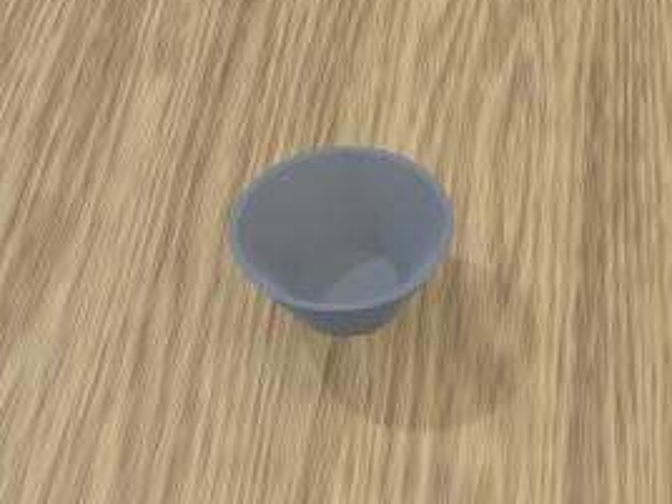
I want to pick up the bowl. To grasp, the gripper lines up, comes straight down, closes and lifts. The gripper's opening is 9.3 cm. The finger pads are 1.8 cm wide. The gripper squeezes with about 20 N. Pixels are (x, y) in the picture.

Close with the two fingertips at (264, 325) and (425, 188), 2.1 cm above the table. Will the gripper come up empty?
No.
